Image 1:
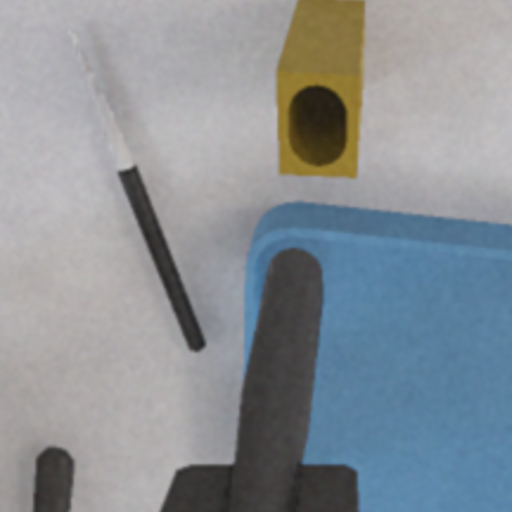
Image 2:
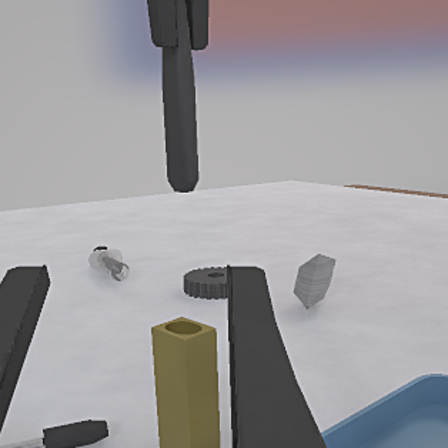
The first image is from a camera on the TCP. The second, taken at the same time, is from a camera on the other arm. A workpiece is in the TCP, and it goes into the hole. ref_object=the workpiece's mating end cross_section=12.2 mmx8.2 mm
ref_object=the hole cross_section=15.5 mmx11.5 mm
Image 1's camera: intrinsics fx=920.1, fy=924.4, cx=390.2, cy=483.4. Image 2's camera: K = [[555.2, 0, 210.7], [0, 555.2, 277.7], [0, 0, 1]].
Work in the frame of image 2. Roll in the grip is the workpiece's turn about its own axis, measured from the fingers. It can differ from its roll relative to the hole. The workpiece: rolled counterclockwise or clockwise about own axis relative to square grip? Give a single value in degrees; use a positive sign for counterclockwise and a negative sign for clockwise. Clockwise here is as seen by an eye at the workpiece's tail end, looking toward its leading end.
0.0
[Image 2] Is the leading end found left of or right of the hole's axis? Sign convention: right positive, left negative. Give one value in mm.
2.6
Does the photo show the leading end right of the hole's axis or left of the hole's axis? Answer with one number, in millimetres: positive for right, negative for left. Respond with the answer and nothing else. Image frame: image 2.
2.6
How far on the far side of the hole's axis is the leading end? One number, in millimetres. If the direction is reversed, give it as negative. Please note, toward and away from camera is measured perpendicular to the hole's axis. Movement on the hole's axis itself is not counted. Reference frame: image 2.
-3.0
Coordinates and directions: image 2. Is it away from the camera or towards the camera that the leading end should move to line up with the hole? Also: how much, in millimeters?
Away, 3.0 mm
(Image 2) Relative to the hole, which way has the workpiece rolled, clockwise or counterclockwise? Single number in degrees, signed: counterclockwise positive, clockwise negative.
2.6
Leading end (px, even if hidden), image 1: [298, 272]
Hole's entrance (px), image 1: [317, 126]
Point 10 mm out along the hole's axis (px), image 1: [314, 146]
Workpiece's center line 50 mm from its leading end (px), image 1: [264, 483]
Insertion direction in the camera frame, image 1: [0.00, -0.65, 0.76]
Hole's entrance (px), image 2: [183, 327]
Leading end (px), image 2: [183, 191]
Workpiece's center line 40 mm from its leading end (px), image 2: [177, 69]
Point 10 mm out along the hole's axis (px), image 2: [182, 302]
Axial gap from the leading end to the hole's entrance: 51.8 mm
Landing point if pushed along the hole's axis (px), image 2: [190, 330]
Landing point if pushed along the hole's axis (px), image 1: [318, 147]
